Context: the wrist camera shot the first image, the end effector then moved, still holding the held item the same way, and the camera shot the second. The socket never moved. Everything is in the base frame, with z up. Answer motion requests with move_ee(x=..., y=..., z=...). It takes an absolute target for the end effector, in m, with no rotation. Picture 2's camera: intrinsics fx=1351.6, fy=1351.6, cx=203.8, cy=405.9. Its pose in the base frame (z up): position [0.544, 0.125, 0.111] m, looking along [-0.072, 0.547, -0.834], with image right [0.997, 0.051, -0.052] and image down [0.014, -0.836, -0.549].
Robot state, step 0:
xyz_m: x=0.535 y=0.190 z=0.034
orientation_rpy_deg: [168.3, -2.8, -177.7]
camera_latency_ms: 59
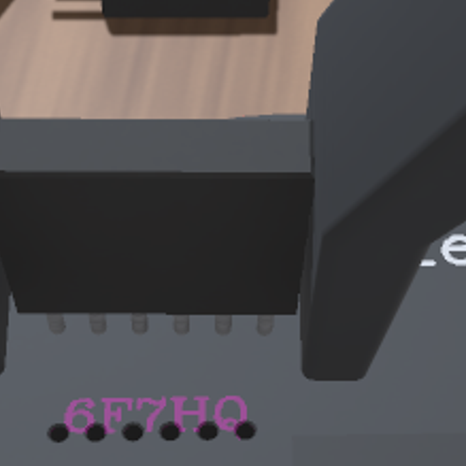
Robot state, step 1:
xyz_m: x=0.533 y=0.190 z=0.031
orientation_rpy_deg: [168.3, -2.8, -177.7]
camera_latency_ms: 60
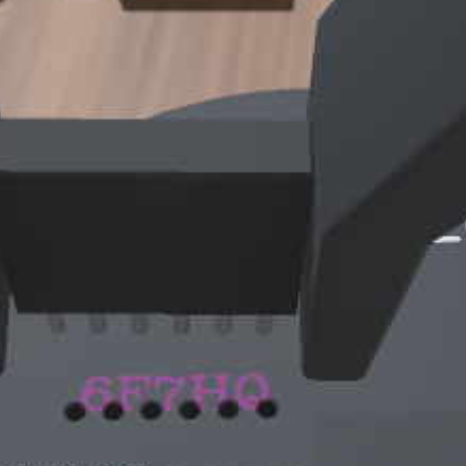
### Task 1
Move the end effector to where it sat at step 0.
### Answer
move_ee(x=0.535, y=0.190, z=0.034)
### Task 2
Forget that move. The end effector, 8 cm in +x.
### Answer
move_ee(x=0.613, y=0.190, z=0.031)
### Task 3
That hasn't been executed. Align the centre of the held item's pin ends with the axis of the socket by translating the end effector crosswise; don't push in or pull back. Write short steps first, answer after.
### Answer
Now at x=0.533 y=0.190 z=0.031
Move by x=0.000 y=-0.001 z=0.000
x: 0.533 + 0.000 = 0.533
y: 0.190 - 0.001 = 0.189
z: 0.031 + 0.000 = 0.031
Answer: move_ee(x=0.533, y=0.189, z=0.031)
